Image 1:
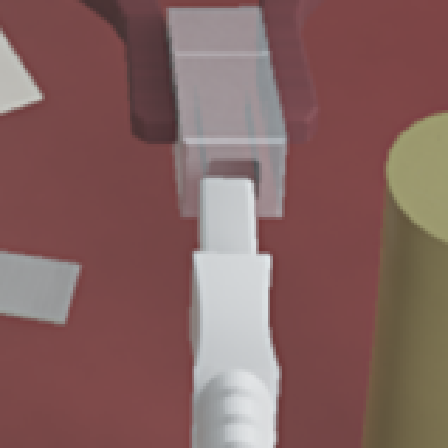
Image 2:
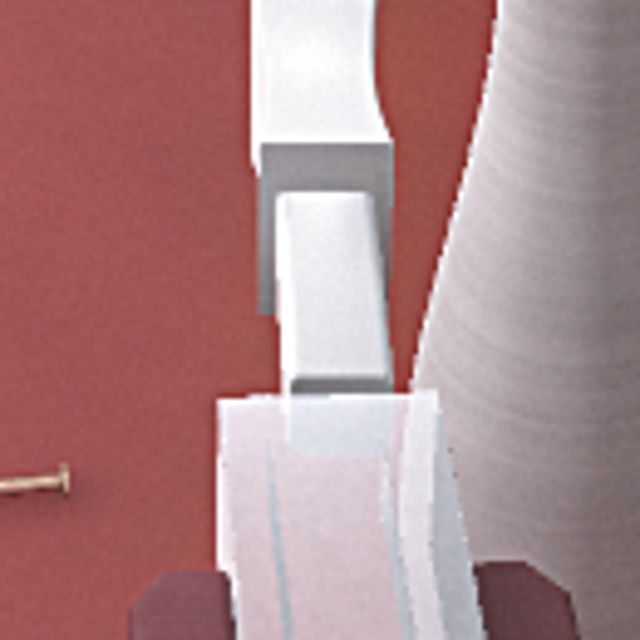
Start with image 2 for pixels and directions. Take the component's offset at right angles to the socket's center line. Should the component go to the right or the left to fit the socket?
It should go to the left.
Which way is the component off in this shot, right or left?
It's off to the right.
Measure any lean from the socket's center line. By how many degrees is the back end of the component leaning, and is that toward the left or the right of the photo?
3°, toward the right.
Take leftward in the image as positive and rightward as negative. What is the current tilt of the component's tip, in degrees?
3°
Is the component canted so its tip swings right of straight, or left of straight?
Left
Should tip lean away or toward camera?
away
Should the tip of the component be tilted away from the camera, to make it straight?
Yes
